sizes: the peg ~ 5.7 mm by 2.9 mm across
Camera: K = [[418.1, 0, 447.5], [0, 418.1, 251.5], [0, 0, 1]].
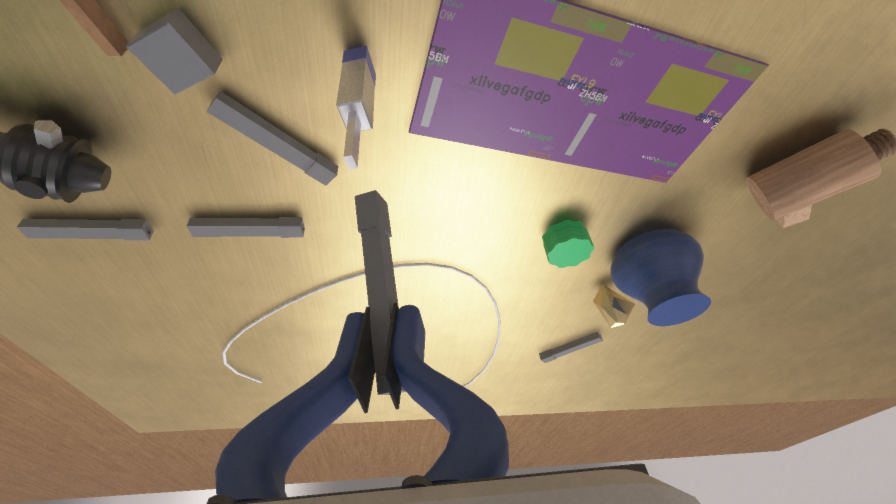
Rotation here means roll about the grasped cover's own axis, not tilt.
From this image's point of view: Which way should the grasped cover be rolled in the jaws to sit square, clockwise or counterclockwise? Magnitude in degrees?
Clockwise, 5 degrees

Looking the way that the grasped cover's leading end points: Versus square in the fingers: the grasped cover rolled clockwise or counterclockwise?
Counterclockwise

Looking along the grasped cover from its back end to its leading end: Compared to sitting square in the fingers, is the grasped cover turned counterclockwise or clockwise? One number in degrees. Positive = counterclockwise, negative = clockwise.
5

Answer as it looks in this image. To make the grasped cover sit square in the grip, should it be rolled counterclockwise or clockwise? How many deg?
Clockwise, 5 degrees
